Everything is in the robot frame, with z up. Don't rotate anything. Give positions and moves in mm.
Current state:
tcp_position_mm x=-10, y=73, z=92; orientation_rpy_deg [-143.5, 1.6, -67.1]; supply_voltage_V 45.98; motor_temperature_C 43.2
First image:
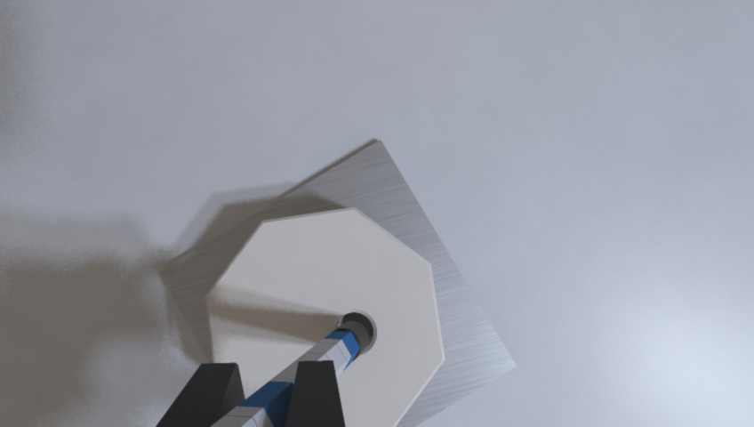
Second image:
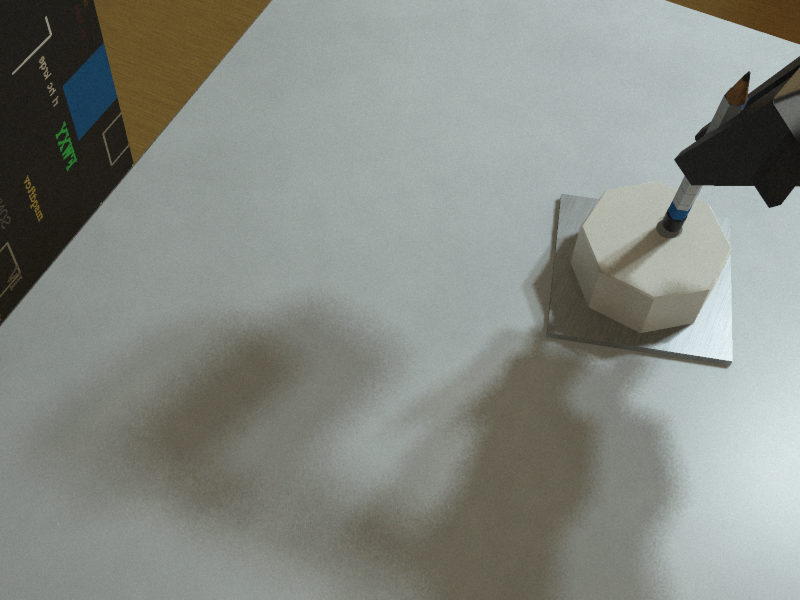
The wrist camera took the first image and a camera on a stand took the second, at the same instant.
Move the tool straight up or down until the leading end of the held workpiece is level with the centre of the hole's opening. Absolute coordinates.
x=-10, y=73, z=89
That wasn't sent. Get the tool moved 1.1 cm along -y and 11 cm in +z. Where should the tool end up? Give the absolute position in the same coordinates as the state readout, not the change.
x=-10, y=62, z=202
